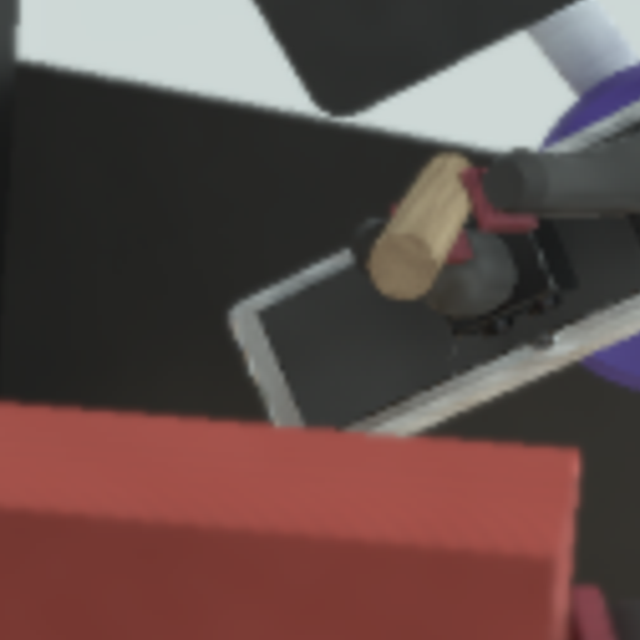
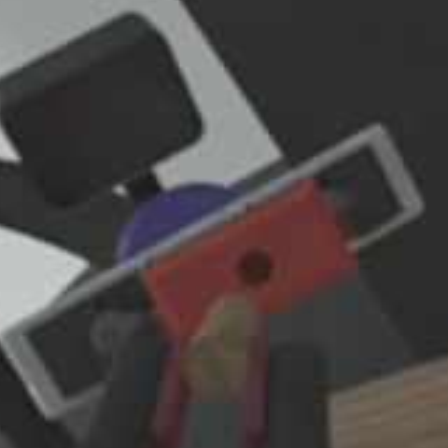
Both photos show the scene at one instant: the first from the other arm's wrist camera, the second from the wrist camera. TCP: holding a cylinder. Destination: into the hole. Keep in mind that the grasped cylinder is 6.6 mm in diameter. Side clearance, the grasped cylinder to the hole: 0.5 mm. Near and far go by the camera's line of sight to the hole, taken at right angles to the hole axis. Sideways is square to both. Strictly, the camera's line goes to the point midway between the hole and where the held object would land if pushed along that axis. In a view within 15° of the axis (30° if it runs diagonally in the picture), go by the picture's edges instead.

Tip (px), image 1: (402,266)
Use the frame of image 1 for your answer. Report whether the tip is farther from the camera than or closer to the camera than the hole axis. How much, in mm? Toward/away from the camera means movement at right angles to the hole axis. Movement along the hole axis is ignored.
0.0 mm
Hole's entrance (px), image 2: (255,269)
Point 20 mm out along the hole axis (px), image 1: (306,434)
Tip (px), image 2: (235,318)
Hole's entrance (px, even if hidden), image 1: (237,556)
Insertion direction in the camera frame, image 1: [-0.20, 0.50, -0.85]
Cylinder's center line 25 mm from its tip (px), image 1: (443,196)
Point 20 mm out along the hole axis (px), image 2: (250,281)
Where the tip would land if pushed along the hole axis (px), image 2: (255,269)
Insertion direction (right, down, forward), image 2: [0.01, -0.20, 0.98]
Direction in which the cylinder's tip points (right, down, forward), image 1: [-0.20, 0.50, -0.85]
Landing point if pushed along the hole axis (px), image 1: (237,555)
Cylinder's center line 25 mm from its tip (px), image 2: (219,356)
